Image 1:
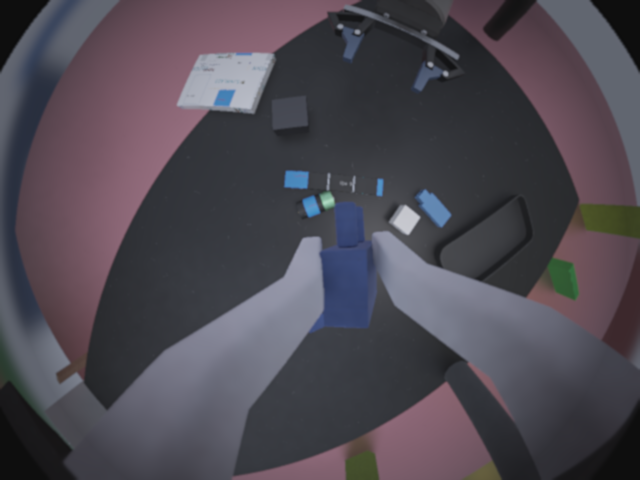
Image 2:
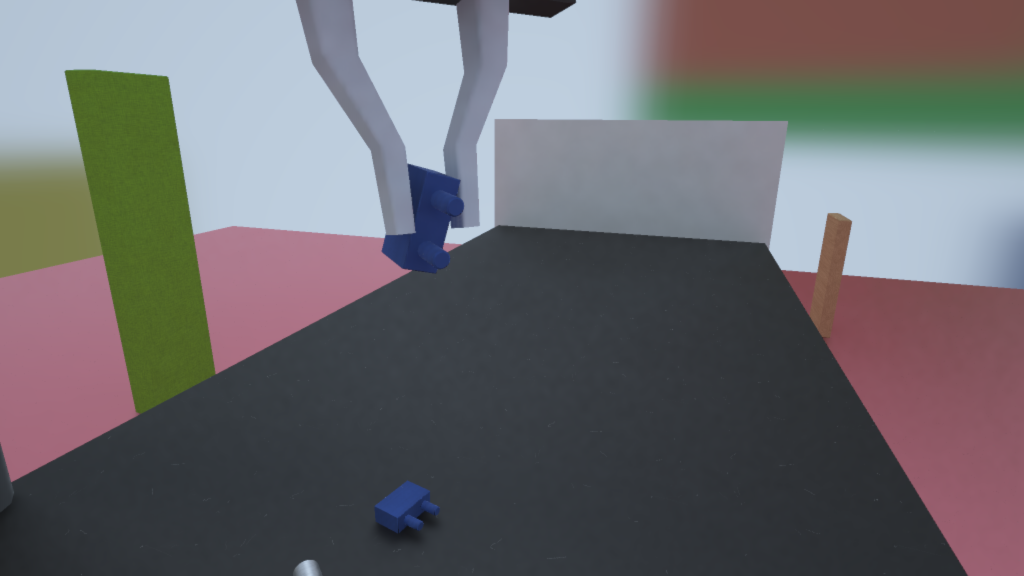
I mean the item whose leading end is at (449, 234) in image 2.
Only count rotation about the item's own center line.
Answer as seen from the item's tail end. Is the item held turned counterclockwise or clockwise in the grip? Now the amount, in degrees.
16° counterclockwise
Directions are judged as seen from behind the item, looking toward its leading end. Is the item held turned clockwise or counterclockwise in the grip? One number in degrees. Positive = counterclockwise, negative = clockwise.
16
